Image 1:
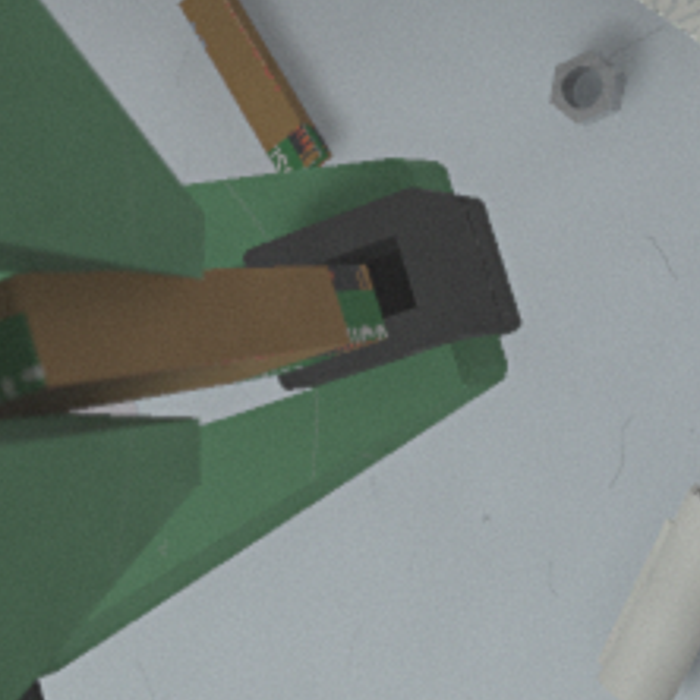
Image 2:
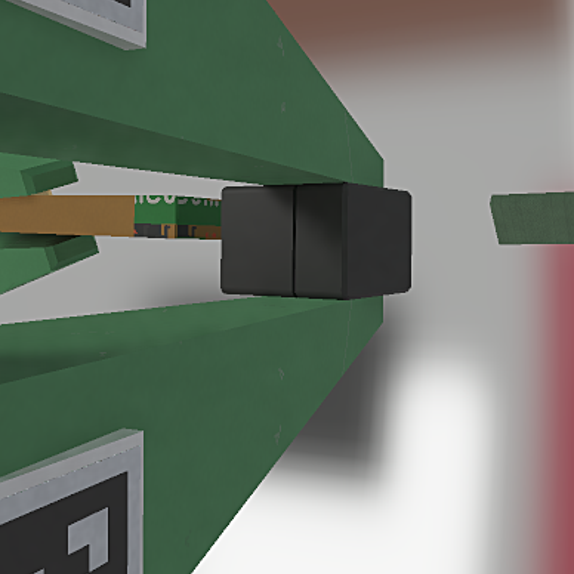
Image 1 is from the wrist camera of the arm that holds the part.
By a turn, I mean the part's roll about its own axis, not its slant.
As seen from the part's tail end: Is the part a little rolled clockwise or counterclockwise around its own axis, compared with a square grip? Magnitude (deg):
18.6° counterclockwise

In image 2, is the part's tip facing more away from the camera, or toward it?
toward

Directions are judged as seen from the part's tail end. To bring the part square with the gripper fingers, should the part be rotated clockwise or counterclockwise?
clockwise

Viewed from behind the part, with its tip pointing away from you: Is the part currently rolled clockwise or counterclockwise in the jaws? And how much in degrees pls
18.6° counterclockwise
